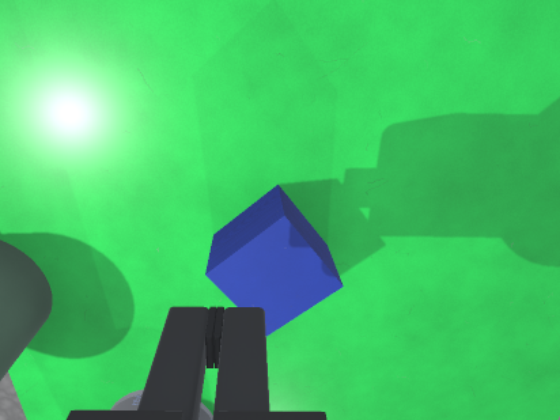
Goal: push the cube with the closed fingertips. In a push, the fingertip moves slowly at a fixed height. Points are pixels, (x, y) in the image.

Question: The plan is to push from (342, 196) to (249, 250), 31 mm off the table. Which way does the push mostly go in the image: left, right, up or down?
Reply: left

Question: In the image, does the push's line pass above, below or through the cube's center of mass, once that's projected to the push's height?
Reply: Above it

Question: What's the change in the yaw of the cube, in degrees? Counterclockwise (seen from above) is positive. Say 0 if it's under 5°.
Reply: 51
